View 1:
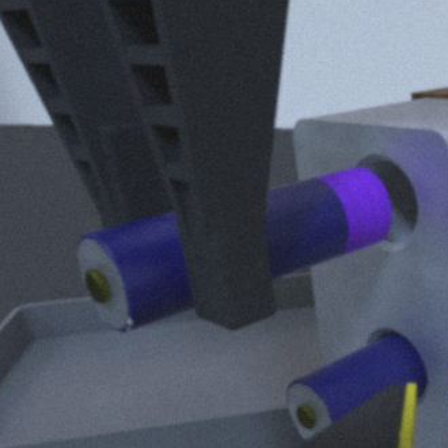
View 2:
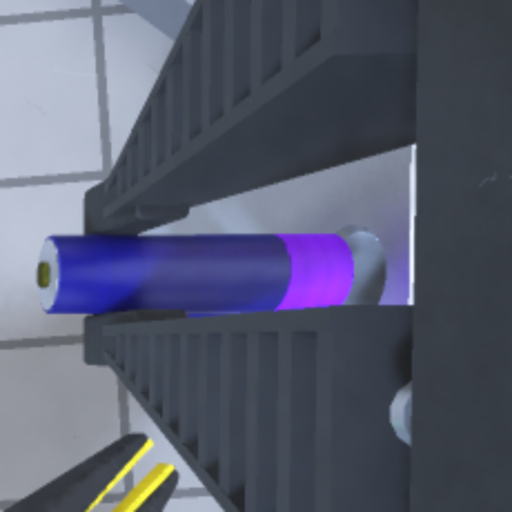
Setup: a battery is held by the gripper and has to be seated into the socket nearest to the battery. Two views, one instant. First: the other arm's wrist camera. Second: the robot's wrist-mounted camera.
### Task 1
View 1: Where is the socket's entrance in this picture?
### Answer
[382, 204]
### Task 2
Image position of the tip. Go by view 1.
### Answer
[365, 206]
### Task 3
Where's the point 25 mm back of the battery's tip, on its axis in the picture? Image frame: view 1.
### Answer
[253, 239]
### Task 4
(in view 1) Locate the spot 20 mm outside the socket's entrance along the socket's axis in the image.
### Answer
[299, 229]
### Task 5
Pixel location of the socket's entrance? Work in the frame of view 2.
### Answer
[349, 275]
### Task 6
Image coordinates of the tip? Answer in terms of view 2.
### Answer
[328, 273]
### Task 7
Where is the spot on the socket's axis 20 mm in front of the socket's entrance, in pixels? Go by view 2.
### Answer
[235, 276]
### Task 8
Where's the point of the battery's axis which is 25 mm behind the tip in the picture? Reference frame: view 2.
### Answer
[186, 274]
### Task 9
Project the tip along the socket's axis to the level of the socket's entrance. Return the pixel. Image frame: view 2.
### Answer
[350, 273]
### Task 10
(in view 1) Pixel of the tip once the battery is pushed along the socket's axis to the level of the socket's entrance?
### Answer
[380, 201]
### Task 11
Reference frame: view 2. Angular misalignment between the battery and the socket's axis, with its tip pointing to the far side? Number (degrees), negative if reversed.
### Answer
0
